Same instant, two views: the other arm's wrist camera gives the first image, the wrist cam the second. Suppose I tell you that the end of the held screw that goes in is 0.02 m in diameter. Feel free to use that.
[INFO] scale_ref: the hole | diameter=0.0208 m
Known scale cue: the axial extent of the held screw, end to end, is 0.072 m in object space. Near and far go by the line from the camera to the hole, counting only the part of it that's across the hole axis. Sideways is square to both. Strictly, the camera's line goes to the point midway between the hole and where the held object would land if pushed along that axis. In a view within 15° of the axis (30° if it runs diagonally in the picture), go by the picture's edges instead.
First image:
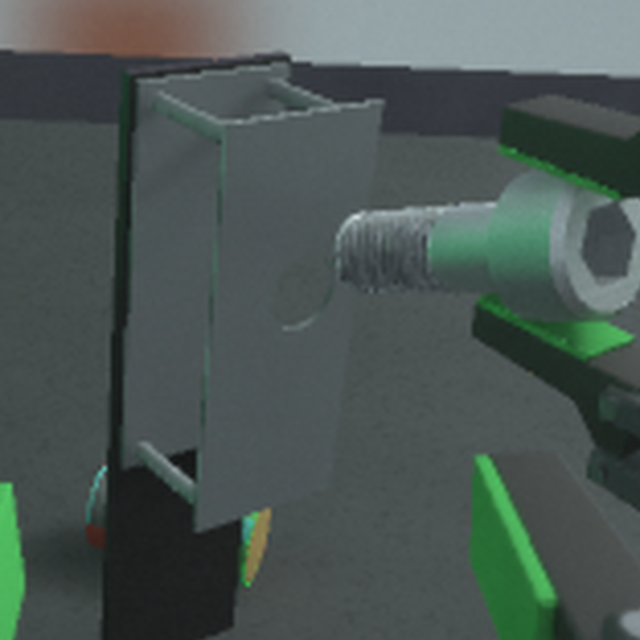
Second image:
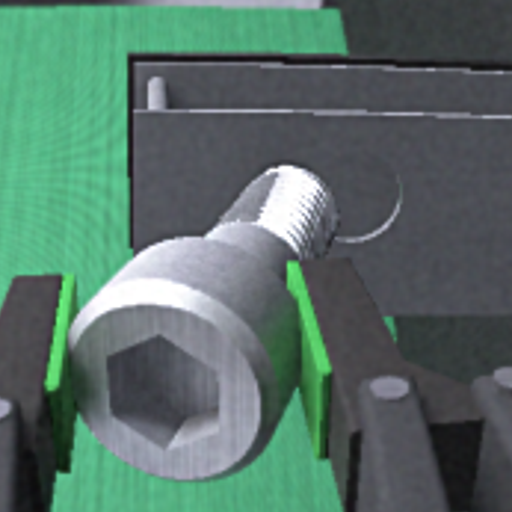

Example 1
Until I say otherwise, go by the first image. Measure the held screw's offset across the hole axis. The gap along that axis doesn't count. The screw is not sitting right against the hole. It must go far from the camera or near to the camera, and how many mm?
Far from the camera, by 5.5 mm.
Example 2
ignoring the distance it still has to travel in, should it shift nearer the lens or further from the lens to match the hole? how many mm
further from the lens, 5.5 mm
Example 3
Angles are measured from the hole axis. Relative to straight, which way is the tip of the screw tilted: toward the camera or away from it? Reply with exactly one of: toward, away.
away
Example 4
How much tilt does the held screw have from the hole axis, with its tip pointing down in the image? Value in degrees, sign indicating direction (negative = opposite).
19
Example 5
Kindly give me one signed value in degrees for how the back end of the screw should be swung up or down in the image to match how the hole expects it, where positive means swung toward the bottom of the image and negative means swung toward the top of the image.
+19°
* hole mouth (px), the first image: (303, 291)
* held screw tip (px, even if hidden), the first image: (362, 253)
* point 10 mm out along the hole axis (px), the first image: (328, 306)
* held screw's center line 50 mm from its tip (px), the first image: (522, 247)
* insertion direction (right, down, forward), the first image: [-0.55, -0.45, 0.70]
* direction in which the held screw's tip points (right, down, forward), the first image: [-0.56, -0.10, 0.82]
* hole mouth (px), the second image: (354, 198)
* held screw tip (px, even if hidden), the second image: (291, 213)
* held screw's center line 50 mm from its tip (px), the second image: (213, 324)
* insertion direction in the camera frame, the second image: [0.02, -0.43, 0.90]
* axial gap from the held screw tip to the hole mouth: 0.0160 m
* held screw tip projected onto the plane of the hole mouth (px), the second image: (281, 182)
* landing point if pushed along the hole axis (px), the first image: (320, 231)
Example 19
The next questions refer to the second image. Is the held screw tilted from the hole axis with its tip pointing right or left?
right
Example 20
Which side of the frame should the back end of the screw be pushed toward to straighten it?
Right
